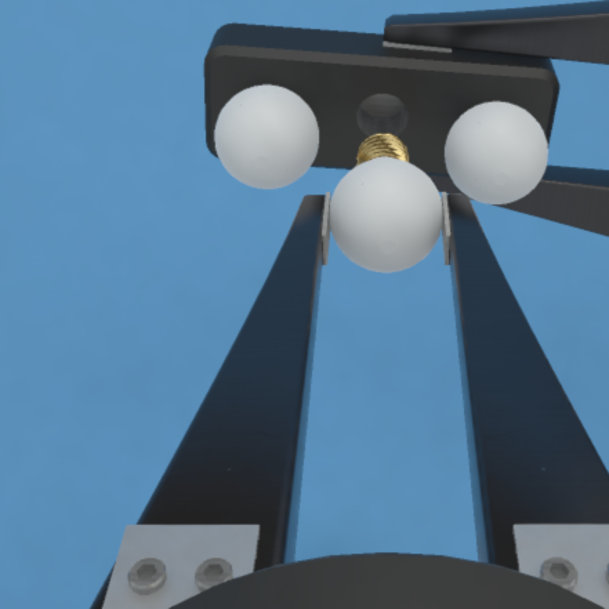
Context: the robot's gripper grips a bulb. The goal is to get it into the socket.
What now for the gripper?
Shift the bulb 2.2 mm towards the camera. Then guide it straight in.
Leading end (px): [382, 154]
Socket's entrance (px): [382, 117]
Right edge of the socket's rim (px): [408, 117]
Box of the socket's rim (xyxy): [356, 93, 408, 139]
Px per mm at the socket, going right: 4.1
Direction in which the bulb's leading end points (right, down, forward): [-0.03, -0.53, 0.85]
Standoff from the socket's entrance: 14.7 mm
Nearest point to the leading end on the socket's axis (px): [382, 145]
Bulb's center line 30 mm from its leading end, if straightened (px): [382, 225]
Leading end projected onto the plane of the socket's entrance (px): [382, 125]
